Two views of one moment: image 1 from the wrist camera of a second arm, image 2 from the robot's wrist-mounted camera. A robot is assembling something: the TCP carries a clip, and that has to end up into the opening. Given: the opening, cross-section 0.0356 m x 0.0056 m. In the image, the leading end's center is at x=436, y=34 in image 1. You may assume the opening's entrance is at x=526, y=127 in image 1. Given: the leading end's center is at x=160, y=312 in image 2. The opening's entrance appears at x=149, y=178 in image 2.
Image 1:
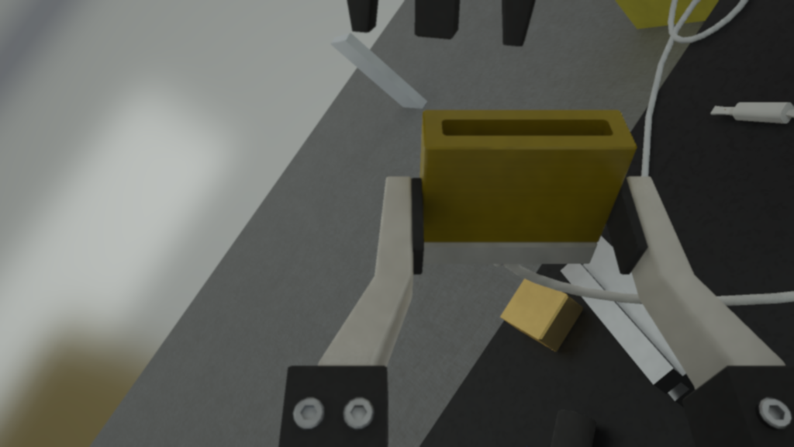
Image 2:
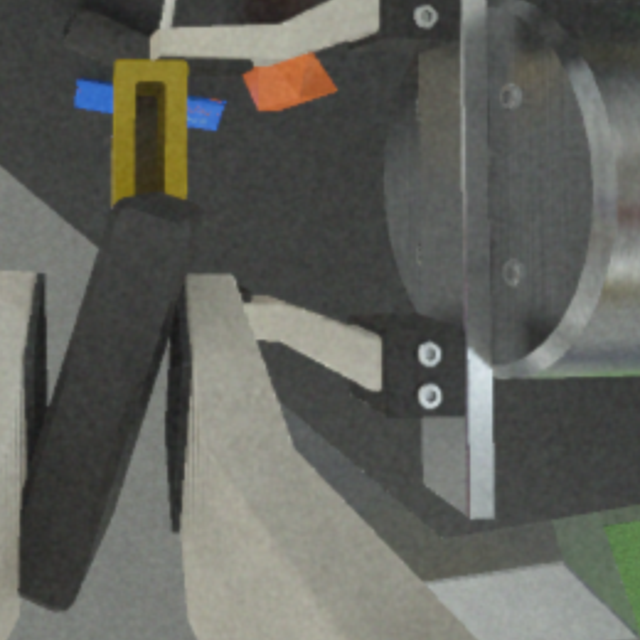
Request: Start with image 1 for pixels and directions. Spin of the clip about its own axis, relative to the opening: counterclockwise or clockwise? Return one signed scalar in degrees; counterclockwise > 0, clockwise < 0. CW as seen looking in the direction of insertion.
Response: -17
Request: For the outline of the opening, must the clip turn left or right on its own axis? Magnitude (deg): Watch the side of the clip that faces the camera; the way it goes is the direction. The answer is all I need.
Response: 17 degrees right
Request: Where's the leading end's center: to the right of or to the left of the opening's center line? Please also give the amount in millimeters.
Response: 19.6 mm left
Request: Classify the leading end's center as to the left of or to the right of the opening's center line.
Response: Left
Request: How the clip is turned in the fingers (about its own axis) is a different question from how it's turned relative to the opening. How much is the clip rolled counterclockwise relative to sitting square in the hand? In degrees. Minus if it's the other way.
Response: -17
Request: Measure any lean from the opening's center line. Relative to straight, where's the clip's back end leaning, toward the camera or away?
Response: It's leaning away from the camera.
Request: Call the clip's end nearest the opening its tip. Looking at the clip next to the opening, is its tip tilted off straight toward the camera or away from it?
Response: Its tip is tilted off toward the camera.
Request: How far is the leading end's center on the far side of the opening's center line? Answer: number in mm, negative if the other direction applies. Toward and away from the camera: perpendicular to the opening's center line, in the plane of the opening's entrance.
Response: -4.5
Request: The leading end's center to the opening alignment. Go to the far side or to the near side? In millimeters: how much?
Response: 4.5 mm to the far side
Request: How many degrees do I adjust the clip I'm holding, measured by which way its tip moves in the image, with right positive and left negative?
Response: -2°
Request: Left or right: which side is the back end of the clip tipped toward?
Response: Left
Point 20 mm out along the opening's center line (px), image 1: x=545, y=39
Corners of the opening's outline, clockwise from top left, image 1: x=441, y=119, x=607, y=119, x=614, y=135, x=442, y=135
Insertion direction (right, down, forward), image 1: [0.00, 0.68, 0.73]
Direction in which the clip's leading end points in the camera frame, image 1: [0.01, 0.81, 0.59]
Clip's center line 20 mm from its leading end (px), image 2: x=139, y=340
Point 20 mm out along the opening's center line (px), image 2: x=155, y=179
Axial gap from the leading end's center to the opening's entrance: 21.5 mm
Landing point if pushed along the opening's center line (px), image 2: x=153, y=291
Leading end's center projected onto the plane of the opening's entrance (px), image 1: x=431, y=130
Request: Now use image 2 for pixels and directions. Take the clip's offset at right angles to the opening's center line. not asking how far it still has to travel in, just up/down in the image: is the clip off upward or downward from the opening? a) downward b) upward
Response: a
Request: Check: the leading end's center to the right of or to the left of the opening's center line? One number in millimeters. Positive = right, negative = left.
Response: 0.6
